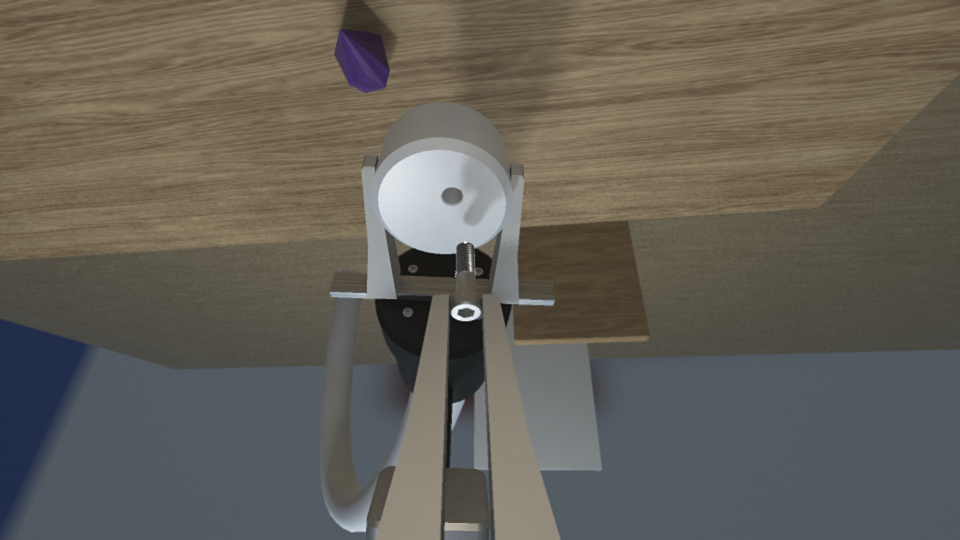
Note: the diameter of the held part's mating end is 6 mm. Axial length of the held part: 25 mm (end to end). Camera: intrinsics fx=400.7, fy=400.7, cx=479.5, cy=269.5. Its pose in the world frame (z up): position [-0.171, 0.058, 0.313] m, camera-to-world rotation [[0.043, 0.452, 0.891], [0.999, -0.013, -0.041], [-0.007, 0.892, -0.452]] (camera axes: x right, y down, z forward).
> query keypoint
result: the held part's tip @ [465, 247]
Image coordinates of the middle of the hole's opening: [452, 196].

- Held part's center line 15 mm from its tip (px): [465, 284]
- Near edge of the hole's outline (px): [452, 188]
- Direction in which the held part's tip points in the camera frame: [-0.03, -0.76, 0.65]
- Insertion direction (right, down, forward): [-0.03, -0.72, 0.70]
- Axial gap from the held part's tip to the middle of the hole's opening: 8.3 mm
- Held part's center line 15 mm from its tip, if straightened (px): [465, 282]
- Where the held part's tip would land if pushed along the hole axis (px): [465, 230]

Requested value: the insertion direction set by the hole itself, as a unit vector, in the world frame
[0.30, -0.05, -0.95]

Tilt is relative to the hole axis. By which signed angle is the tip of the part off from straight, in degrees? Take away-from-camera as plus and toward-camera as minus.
-4°

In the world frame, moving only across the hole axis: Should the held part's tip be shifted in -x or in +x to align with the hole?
-x

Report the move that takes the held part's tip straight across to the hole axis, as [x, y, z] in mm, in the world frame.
[-13.3, -3.1, -4.0]

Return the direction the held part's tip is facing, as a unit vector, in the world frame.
[0.23, -0.05, -0.97]

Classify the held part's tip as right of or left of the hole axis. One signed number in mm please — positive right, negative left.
4.2

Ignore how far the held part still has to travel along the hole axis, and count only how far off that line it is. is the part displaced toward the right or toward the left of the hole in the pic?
toward the right

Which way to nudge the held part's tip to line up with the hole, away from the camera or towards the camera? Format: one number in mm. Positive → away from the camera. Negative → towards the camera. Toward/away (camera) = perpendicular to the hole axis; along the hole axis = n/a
-13.6

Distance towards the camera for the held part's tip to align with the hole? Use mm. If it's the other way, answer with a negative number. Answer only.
13.6

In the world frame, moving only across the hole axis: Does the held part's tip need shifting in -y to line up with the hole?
Yes
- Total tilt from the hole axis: 4°
